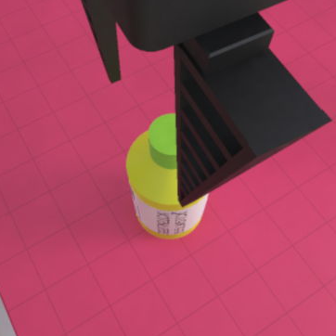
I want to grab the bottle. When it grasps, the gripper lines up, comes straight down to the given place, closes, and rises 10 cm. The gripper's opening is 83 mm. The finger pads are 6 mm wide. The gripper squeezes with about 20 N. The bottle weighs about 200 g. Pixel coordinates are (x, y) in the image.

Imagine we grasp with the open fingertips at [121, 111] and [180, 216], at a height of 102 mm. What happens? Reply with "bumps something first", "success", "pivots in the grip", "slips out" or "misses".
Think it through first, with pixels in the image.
Way in: clear.
The fingers overlap it by 22 mm from their tips.
They meet a corner or a slope.
That's too steep for friction to hold.
Answer: slips out
